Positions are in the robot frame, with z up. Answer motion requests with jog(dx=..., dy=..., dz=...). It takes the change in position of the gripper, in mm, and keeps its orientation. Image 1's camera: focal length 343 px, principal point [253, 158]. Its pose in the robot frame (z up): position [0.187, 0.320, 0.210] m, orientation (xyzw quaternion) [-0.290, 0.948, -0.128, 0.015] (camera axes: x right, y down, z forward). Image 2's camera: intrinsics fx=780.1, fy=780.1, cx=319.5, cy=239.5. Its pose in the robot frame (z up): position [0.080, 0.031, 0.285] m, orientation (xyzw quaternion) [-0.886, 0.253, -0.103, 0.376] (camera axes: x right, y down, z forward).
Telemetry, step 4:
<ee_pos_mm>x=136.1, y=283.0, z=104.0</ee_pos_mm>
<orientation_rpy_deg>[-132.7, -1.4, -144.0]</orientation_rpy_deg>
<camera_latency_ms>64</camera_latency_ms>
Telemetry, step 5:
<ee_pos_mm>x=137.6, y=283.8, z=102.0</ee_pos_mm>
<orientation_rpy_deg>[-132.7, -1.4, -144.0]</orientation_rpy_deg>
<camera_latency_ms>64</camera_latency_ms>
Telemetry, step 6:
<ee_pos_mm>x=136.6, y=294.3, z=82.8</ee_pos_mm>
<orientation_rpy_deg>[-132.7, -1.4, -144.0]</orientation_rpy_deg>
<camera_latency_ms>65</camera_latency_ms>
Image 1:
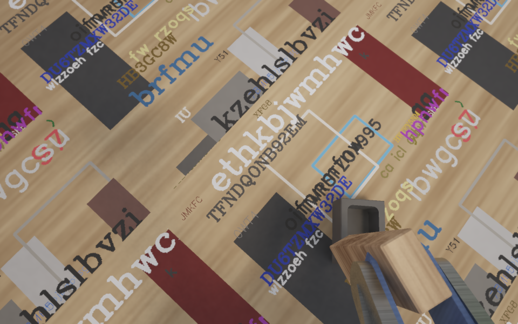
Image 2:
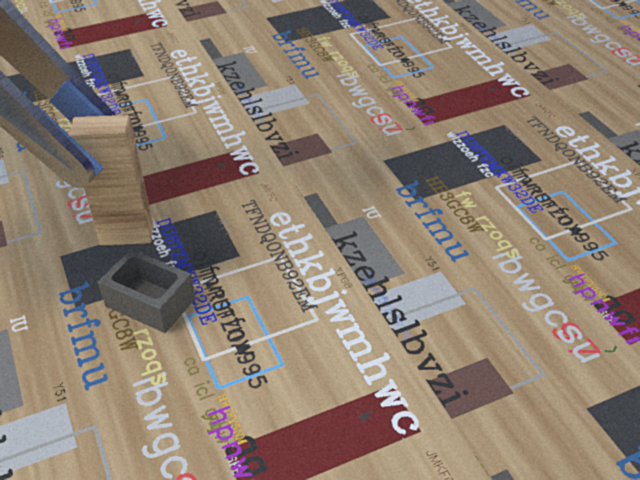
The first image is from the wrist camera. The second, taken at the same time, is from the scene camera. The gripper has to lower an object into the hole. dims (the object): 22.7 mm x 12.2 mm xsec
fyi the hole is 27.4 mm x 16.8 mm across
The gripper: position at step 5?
x=137.6, y=283.8, z=102.0
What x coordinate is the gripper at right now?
136.6
